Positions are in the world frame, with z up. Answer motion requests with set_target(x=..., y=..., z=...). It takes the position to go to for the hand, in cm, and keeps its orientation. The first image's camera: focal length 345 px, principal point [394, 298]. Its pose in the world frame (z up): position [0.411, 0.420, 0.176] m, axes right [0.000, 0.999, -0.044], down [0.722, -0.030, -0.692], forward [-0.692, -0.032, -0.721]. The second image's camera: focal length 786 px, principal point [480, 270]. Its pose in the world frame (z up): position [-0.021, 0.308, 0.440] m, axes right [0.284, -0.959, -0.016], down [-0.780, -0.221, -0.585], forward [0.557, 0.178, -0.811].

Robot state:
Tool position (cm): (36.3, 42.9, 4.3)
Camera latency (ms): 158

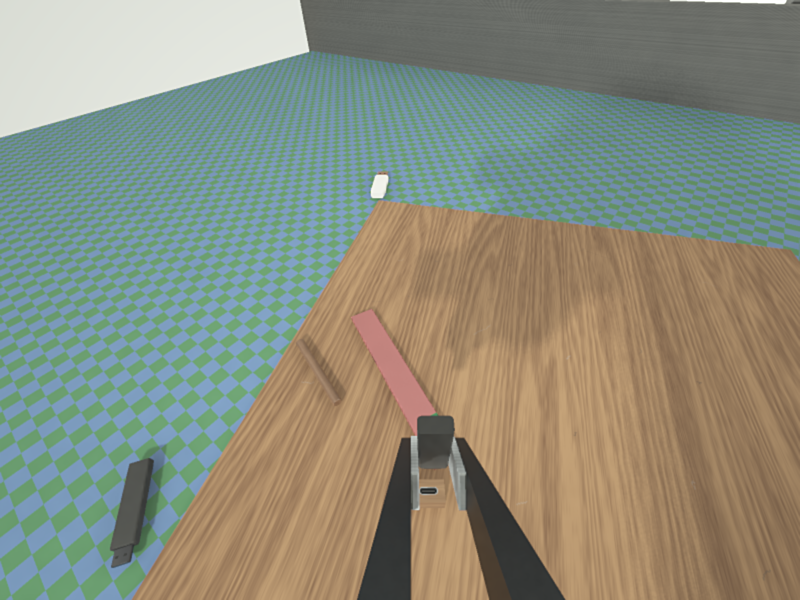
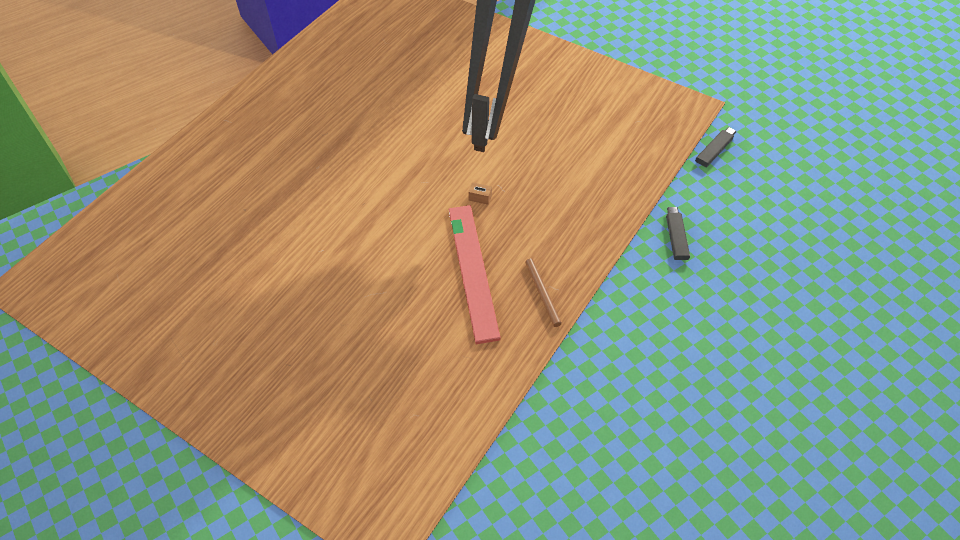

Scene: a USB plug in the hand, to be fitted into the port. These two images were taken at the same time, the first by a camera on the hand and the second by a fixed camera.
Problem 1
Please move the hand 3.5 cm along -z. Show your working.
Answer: Now at (36.3, 42.9, 4.3)
Move by (0.0, 0.0, -3.5)
x: 36.3 + 0.0 = 36.3
y: 42.9 + 0.0 = 42.9
z: 4.3 - 3.5 = 0.8
Answer: set_target(x=36.3, y=42.9, z=0.8)
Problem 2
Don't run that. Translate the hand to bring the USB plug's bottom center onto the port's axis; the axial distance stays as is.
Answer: set_target(x=36.2, y=42.9, z=4.3)
